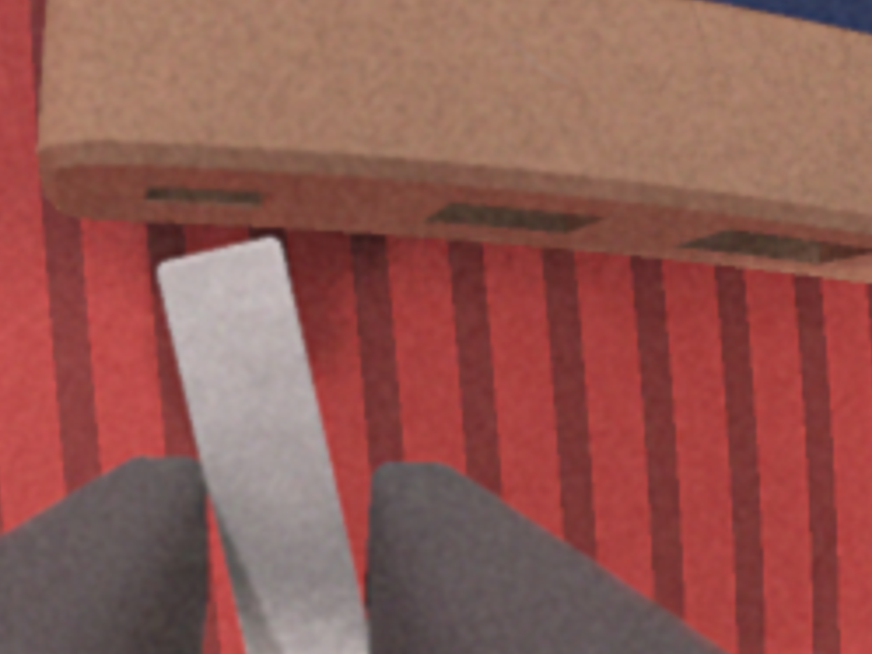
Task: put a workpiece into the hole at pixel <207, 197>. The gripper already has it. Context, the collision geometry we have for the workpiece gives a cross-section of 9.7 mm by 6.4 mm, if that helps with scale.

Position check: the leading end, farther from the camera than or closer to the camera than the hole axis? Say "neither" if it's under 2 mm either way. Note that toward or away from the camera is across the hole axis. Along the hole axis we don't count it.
Closer
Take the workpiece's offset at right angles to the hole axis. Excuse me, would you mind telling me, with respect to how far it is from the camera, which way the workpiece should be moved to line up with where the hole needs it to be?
Farther from the camera
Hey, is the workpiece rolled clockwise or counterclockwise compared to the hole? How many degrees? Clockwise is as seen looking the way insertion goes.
8.9 degrees counterclockwise
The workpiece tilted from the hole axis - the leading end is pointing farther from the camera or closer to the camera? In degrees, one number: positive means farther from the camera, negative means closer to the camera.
-0.6
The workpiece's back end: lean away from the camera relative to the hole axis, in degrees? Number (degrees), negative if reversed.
0.6
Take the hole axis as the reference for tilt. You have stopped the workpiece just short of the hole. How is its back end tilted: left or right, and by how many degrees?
Right, 14.7°
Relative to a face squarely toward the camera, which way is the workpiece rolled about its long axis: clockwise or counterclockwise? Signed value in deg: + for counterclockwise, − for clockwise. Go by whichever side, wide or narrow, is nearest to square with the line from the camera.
1.4
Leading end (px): (218, 254)
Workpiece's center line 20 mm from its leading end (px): (275, 497)
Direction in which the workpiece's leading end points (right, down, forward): [-0.22, -0.97, -0.11]
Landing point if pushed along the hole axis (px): (222, 163)
